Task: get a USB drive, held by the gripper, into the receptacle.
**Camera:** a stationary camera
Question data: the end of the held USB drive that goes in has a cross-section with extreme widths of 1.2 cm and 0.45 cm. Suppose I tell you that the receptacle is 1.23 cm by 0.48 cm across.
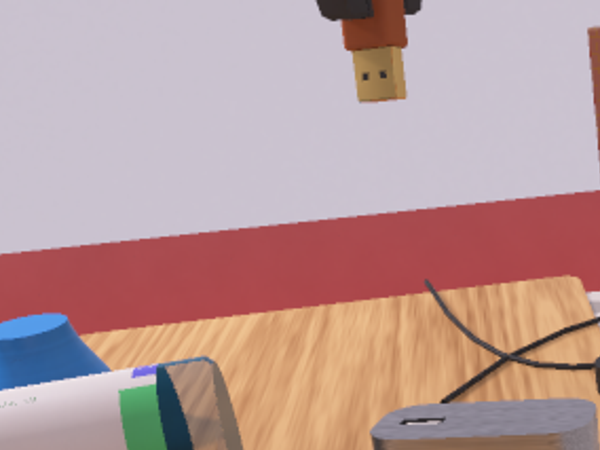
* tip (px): (382, 100)
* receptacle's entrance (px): (422, 421)
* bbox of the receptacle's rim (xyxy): [399, 417, 446, 424]
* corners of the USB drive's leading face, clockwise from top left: (357, 102), (396, 97), (407, 98), (368, 103)
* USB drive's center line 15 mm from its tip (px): (374, 35)
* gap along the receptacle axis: 83.9 mm
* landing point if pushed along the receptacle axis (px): (430, 420)

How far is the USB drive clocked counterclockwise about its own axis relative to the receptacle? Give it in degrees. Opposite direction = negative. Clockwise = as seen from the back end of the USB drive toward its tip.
-18

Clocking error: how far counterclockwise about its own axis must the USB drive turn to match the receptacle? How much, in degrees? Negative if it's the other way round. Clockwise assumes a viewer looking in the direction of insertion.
18

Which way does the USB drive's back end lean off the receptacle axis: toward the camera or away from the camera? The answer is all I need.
away

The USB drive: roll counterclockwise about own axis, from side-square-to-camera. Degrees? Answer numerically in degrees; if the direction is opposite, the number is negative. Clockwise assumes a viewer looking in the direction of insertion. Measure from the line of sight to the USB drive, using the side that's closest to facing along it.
-36

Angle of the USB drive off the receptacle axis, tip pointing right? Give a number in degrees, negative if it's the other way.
-2
